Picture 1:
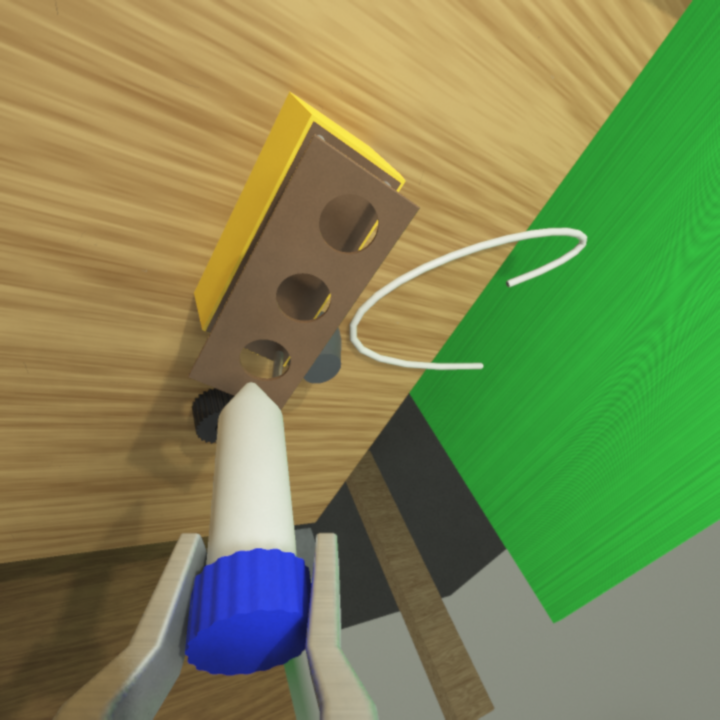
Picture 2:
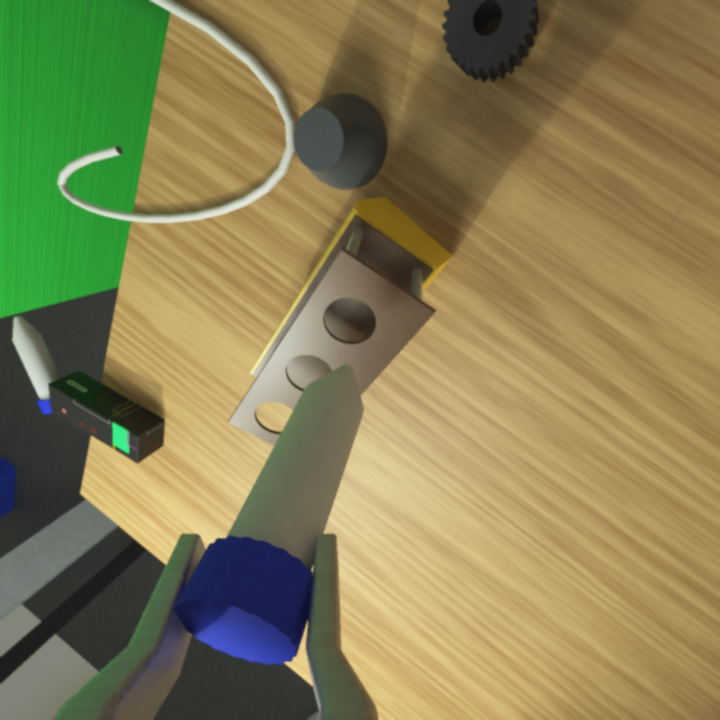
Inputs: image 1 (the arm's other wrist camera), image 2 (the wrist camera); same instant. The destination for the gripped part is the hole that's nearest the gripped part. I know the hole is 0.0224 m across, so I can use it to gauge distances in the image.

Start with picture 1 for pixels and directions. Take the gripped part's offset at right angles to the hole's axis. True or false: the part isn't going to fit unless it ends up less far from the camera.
False
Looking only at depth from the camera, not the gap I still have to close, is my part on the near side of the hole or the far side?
It's on the near side.
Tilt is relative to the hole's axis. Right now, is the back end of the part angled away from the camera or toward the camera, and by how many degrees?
Toward the camera, 2 degrees
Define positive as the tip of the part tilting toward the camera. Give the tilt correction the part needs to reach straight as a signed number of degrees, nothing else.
2
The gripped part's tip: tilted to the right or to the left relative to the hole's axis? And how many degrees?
Left, 6 deg
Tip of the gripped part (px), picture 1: (250, 388)
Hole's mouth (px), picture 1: (265, 360)
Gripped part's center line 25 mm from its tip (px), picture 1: (251, 431)
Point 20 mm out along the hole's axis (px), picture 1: (261, 388)
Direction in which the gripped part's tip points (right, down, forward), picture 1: [-0.22, -0.55, 0.80]
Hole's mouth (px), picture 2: (349, 321)
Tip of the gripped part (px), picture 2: (347, 370)
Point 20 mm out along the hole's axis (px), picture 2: (342, 348)
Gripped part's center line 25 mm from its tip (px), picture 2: (328, 415)
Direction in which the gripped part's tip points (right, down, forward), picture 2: [0.22, -0.59, 0.78]
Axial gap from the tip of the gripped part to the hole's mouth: 26.7 mm
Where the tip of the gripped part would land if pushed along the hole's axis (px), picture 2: (355, 333)
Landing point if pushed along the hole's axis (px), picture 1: (257, 351)
